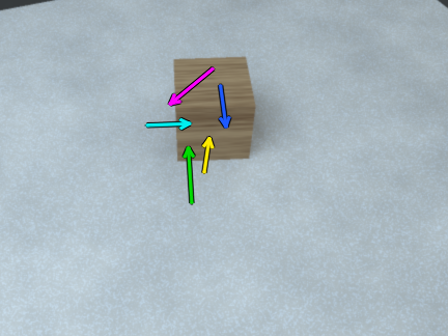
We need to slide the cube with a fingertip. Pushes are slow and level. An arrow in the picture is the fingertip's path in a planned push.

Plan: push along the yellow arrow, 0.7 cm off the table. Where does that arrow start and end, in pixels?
From (204, 172) to (209, 138)

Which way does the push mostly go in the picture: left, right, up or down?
up

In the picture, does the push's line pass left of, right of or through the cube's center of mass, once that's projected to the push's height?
Through it

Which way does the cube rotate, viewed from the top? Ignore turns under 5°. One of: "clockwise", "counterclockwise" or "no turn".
no turn
